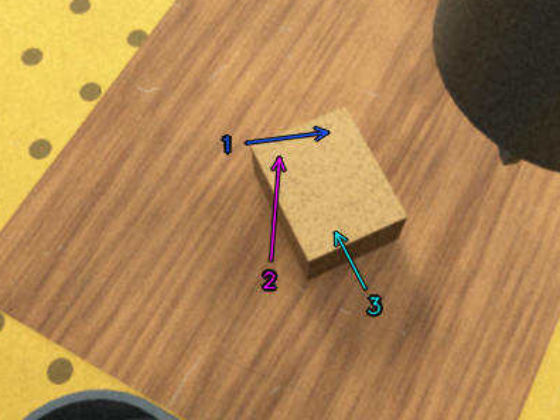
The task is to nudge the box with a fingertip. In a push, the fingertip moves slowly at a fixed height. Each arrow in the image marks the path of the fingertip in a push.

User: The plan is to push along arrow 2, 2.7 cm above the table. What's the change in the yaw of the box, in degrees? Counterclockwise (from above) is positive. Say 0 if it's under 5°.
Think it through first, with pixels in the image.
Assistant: The push goes from (271, 260) to (279, 158).
In the image, it goes mostly up.
The center of mass is at (326, 193). Projected to the push's height, it's at (327, 186).
The push's line passes left of the center of mass.
Pushing up, left of the center of mass, turns it clockwise.
Answer: -19
